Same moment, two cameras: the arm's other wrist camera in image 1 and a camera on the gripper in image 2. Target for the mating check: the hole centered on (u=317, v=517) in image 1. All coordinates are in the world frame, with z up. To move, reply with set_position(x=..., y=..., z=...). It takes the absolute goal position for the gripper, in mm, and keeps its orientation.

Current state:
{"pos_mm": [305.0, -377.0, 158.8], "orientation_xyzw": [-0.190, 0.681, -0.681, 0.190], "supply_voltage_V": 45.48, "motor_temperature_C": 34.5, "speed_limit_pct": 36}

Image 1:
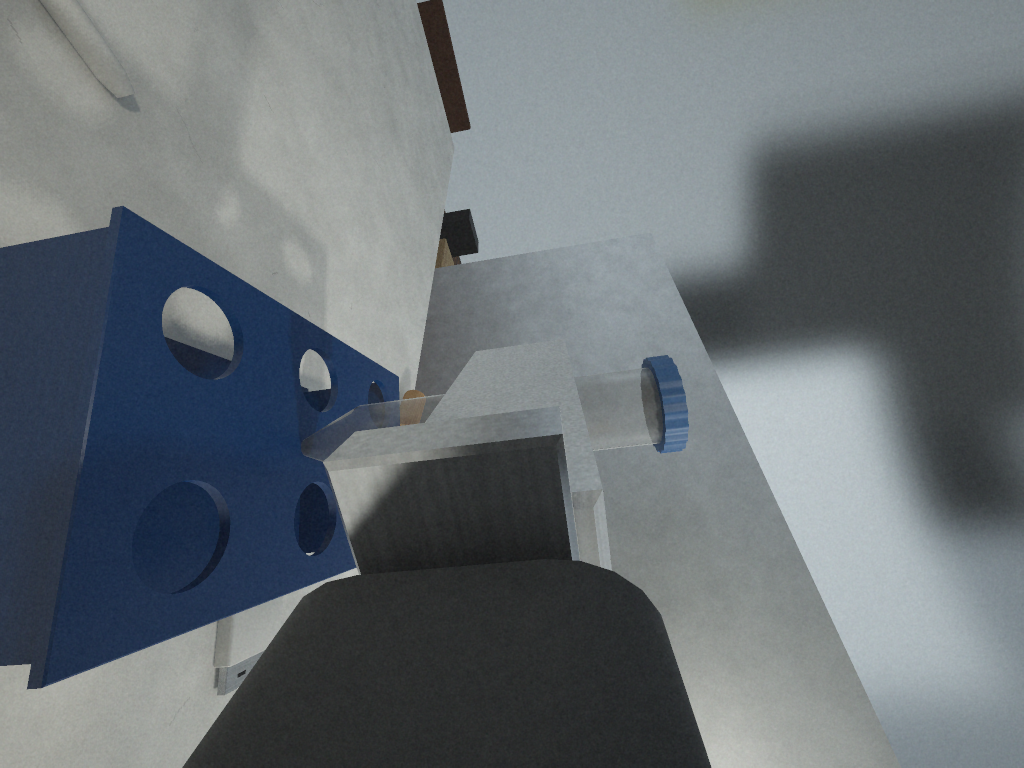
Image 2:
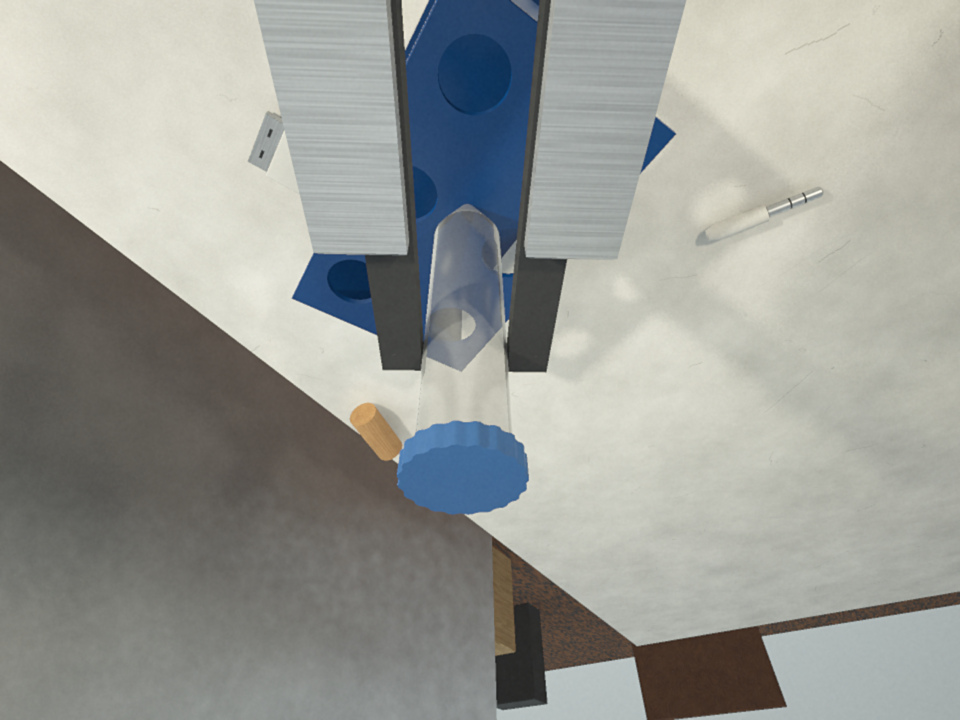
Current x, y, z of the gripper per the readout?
[305.0, -377.0, 158.8]
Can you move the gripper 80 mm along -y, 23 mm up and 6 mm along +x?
set_position(x=311.0, y=-457.0, z=181.8)
